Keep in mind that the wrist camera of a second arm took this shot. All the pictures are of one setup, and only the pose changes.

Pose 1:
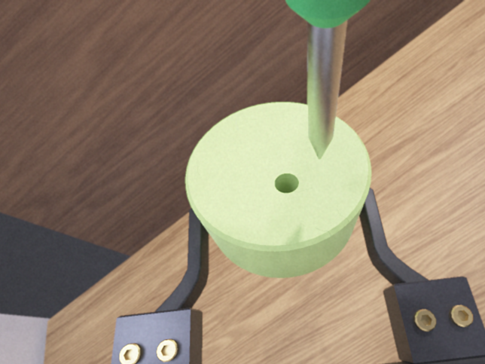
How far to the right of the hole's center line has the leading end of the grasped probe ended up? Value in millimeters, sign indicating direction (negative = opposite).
+7

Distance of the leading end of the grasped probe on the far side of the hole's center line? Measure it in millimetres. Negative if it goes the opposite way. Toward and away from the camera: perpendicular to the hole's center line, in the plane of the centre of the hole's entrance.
-2

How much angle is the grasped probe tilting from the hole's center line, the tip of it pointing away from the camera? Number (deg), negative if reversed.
+5.4

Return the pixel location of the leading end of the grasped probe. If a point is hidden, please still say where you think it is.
(319, 158)

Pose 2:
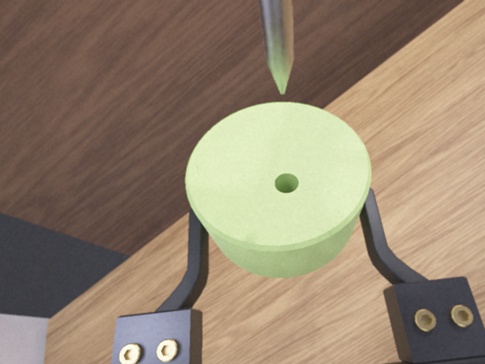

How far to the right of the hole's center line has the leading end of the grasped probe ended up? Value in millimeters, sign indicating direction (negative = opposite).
0

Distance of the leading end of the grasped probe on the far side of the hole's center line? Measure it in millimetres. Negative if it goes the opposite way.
+4

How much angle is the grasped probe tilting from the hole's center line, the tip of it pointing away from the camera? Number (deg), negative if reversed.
+6.5

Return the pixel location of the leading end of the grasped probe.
(282, 92)
